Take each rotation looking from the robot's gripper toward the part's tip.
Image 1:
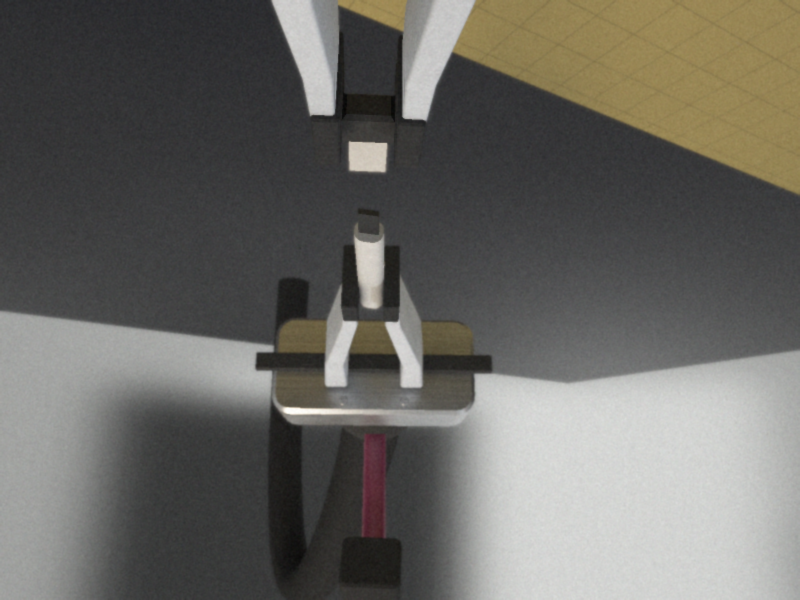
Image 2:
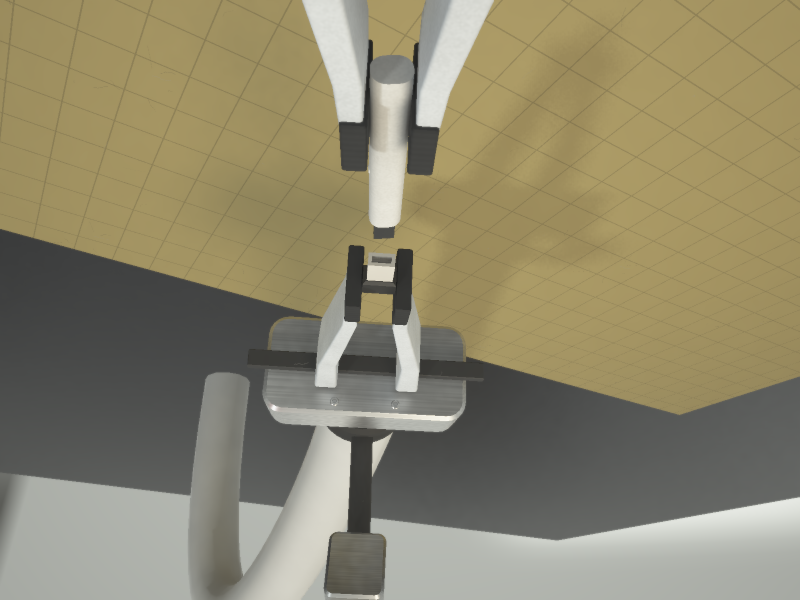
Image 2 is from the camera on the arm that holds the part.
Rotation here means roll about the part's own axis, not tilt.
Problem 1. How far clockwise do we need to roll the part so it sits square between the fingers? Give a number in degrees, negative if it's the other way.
7.5

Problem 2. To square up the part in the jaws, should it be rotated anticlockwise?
No
